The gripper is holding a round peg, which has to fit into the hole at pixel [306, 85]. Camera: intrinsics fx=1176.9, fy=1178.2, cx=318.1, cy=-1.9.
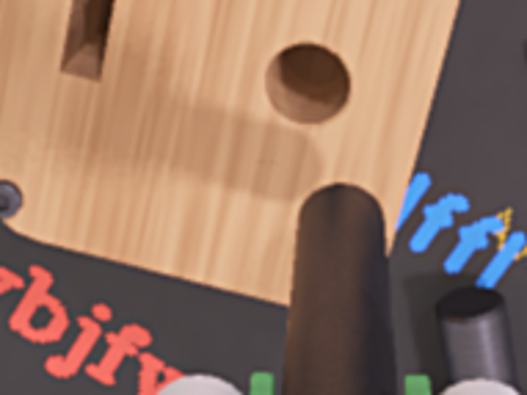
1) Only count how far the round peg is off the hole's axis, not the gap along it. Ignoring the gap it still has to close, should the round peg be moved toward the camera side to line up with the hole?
Yes

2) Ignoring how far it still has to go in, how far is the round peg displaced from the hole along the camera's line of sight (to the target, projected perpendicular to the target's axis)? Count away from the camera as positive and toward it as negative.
+13.1 mm

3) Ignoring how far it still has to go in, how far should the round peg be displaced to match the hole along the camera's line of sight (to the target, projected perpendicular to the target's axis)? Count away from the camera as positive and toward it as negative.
-13.1 mm

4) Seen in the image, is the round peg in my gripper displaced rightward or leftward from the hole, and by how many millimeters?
Rightward, 9.0 mm

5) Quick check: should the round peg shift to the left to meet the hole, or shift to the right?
It should shift to the left.

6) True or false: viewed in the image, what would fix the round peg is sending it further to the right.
False

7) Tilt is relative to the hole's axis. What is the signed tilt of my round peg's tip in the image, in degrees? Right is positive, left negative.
-4.1°
